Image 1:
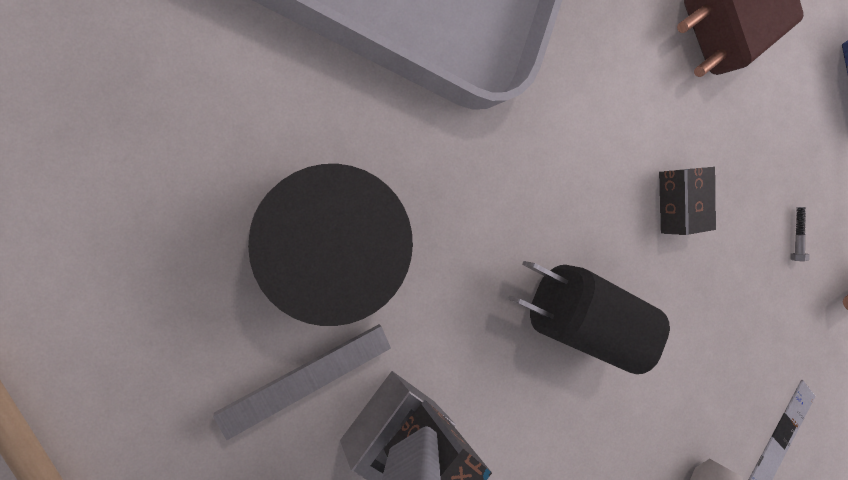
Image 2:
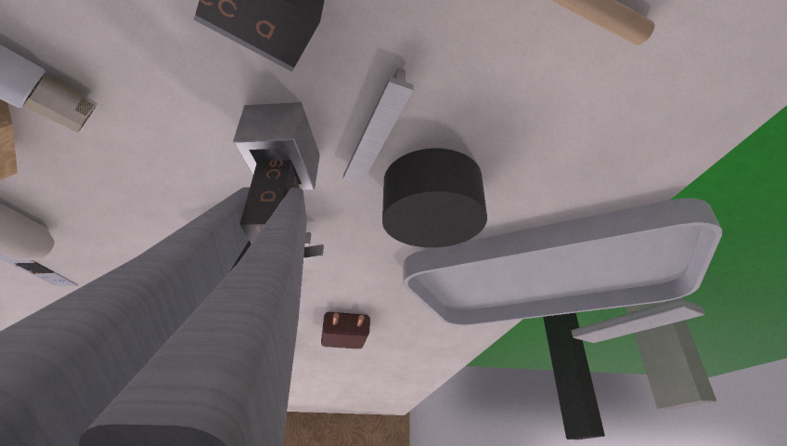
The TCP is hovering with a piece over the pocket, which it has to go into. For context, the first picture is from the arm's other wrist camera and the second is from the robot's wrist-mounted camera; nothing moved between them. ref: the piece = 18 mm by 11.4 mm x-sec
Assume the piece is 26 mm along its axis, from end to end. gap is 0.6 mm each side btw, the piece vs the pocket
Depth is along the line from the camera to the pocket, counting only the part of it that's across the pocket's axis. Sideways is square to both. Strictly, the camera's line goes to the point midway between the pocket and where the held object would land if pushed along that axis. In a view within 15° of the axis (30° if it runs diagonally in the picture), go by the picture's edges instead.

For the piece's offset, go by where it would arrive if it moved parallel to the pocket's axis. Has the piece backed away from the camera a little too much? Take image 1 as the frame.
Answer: No
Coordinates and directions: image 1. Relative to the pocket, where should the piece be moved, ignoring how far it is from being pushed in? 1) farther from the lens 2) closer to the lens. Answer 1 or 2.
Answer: 1
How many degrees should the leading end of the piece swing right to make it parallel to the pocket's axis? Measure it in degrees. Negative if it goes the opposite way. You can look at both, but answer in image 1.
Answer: -2
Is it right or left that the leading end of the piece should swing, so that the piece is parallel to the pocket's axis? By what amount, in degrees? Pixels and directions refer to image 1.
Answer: left, 2 degrees
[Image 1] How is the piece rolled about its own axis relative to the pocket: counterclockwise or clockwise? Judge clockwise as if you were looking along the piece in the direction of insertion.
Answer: clockwise
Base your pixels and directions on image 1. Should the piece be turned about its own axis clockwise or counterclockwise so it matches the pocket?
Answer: counterclockwise
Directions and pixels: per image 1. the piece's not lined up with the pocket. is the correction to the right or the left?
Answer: to the left
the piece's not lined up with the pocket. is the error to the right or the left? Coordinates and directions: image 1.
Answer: to the right
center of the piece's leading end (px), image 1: (417, 434)
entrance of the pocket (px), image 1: (406, 447)
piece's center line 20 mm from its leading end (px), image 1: (443, 475)
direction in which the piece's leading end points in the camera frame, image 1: [-0.35, -0.09, 0.93]
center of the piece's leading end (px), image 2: (280, 177)
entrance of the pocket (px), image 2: (276, 167)
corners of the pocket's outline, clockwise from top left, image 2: (248, 149), (286, 148), (301, 184), (268, 185)
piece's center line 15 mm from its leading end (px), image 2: (272, 211)
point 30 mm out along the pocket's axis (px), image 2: (259, 242)
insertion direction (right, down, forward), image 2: [0.02, -0.85, 0.53]
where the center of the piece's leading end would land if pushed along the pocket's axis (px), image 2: (280, 176)
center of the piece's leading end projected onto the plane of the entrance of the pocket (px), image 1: (416, 433)
